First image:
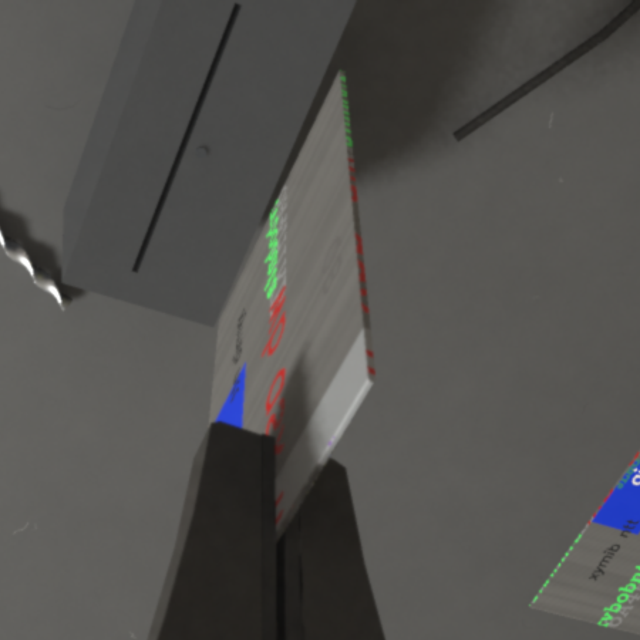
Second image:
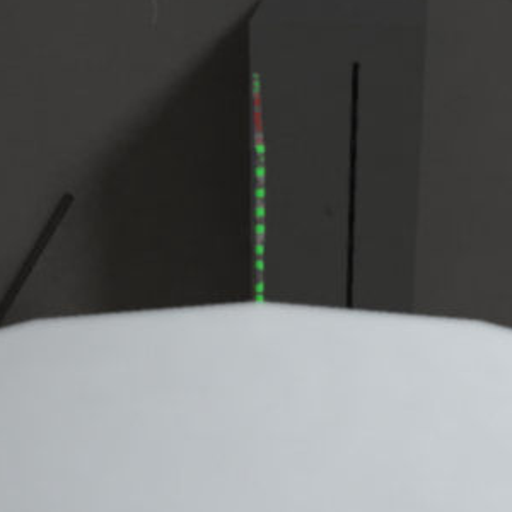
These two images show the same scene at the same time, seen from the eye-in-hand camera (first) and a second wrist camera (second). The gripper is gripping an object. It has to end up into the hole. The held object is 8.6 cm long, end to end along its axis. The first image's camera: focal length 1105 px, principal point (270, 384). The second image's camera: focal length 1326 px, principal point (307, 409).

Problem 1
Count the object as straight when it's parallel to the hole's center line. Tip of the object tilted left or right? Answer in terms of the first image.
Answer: Right

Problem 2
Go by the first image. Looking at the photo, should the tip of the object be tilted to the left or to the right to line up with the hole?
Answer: To the left.

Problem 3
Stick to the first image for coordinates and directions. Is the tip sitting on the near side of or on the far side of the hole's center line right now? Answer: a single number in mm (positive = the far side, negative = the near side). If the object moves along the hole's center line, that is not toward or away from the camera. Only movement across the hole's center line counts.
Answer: 10

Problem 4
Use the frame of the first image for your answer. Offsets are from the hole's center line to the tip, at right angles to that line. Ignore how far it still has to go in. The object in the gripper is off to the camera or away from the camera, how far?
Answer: Away from the camera, 10 mm.

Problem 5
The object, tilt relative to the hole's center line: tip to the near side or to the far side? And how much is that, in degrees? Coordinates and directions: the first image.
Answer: Near side, 2°

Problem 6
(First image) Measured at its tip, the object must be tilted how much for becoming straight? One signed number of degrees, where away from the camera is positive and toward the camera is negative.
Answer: +2°

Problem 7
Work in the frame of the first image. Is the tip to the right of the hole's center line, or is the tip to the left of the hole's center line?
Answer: Right
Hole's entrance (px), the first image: (183, 146)
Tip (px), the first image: (277, 205)
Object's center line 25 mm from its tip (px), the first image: (275, 278)
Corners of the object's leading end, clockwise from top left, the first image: (336, 77), (341, 79), (225, 316), (221, 315)
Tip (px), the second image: (255, 226)
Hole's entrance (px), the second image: (351, 206)
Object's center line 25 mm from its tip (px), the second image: (256, 257)
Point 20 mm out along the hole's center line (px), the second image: (345, 242)
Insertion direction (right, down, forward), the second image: [0.08, -0.45, 0.89]
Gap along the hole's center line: 14 mm
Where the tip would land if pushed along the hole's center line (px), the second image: (264, 202)
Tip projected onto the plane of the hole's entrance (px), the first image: (265, 176)
